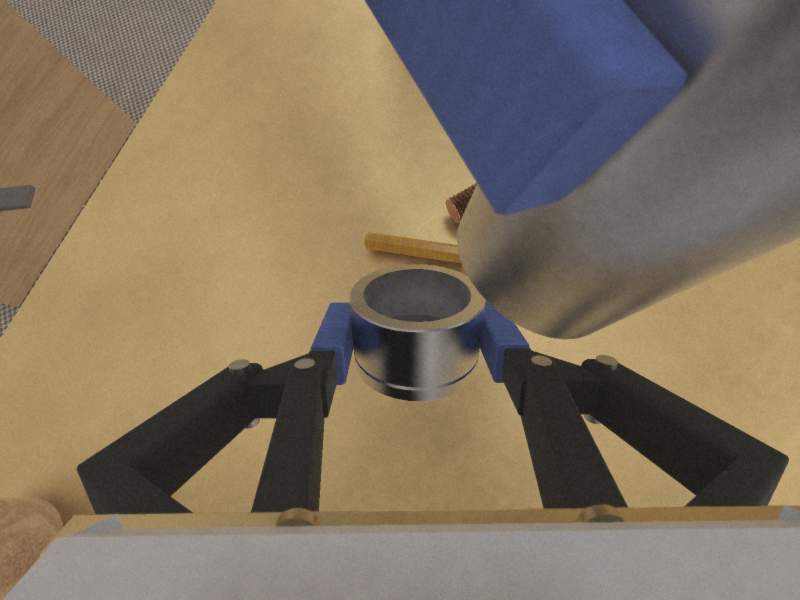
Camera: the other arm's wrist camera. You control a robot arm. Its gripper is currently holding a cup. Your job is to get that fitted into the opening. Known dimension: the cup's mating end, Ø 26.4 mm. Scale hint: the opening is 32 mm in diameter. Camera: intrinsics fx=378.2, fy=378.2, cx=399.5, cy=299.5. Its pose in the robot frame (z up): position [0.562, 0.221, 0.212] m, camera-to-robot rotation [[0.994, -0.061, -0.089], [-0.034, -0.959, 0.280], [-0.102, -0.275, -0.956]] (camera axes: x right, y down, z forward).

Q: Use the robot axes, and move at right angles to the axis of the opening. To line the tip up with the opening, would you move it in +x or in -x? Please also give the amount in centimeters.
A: -x, 1.80 cm

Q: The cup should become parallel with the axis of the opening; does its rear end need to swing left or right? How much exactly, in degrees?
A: left, 22°

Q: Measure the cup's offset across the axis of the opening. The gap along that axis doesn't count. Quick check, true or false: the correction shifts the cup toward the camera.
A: False

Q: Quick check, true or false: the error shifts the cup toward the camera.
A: True

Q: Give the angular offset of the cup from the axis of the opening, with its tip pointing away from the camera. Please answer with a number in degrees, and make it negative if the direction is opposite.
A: 24

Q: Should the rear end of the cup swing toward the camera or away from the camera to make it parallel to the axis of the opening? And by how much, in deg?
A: away, 24°

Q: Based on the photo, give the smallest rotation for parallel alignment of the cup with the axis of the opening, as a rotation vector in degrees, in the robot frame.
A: [-25, -12, 15]

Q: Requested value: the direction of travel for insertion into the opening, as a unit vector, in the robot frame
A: [-0.09, -0.69, -0.72]
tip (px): (535, 261)
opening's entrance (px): (417, 292)
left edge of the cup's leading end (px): (457, 234)
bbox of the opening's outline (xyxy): [363, 269, 471, 321]
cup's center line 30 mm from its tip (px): (729, 63)
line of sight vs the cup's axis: 53°
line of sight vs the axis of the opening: 61°
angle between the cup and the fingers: 83°
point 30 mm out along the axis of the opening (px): (418, 190)
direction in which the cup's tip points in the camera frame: [-0.29, 0.51, 0.81]
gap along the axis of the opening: 3.05 cm
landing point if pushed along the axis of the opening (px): (508, 405)
